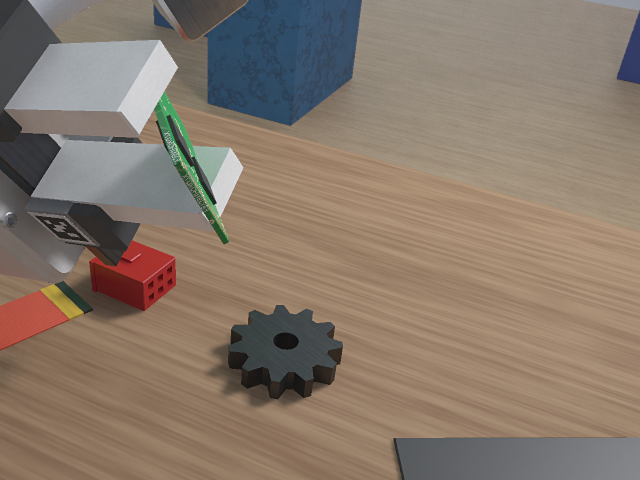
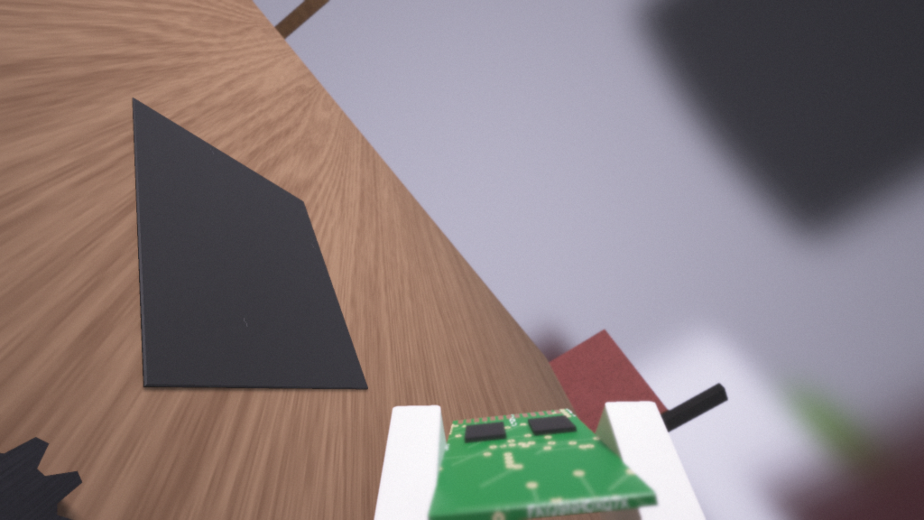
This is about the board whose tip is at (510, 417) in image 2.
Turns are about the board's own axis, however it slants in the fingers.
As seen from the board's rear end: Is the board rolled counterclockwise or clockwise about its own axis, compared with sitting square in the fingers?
Counterclockwise
